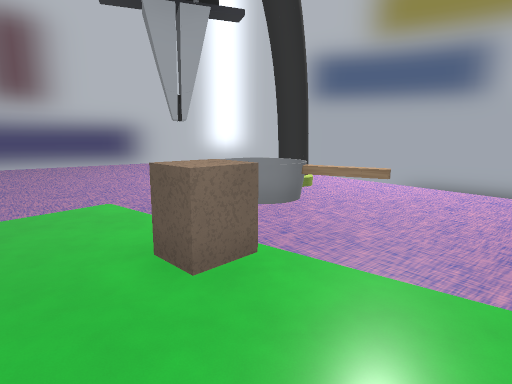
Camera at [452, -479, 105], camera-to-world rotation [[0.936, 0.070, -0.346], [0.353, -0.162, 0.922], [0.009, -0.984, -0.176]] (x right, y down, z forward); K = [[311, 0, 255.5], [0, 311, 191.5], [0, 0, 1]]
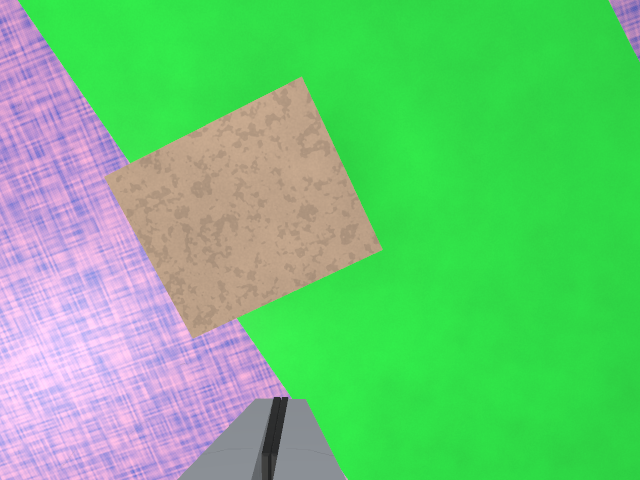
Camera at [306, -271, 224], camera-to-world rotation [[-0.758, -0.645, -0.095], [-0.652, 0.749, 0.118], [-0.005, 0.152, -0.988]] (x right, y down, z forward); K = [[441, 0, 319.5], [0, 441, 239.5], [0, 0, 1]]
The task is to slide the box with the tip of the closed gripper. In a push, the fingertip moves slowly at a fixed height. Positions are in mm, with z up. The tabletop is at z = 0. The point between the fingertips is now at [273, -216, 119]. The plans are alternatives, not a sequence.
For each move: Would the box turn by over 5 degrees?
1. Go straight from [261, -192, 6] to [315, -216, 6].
Yes
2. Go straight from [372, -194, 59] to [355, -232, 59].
Yes
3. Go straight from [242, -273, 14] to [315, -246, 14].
Yes
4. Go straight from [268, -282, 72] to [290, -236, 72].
Yes
